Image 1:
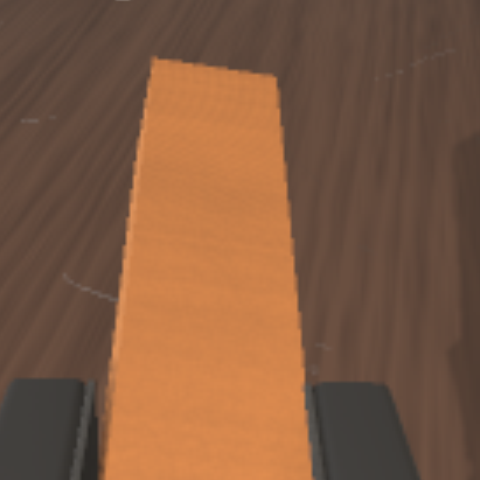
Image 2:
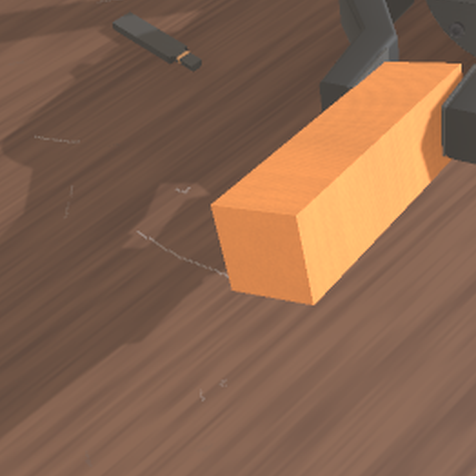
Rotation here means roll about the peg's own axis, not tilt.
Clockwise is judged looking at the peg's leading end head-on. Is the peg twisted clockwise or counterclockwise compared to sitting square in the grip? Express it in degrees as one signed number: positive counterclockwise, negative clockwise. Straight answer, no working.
9

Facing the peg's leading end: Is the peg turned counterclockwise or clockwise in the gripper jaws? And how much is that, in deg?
counterclockwise, 9°
